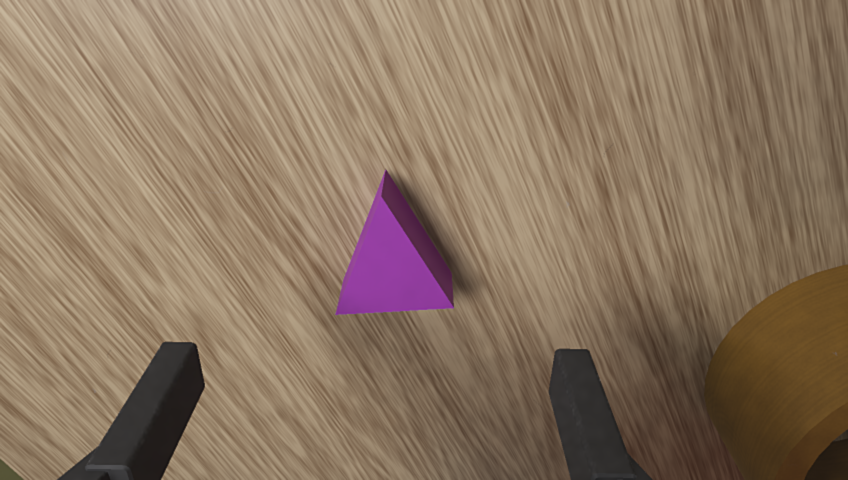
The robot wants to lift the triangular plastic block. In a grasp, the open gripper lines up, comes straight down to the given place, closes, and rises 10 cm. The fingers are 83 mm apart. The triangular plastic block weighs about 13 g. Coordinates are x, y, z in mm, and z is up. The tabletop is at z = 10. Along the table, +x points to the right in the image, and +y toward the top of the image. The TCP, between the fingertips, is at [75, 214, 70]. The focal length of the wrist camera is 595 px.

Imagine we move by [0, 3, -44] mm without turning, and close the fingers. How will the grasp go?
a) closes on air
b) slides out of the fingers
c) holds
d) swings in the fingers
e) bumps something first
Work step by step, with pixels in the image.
Open fingertips: [248, 260] and [523, 265]
Their height above the table: 16 mm
Way in: clear.
The fingers overlap it by 5 mm from their tips.
Width at the pads: 28 mm
Once gripped, the pads press on it about 25° from head-on.
Weight: about 13 g
Center of mass: [392, 258], 1 mm horizontally from the middle of where it's gripped
The pads can hold that.
Answer: c
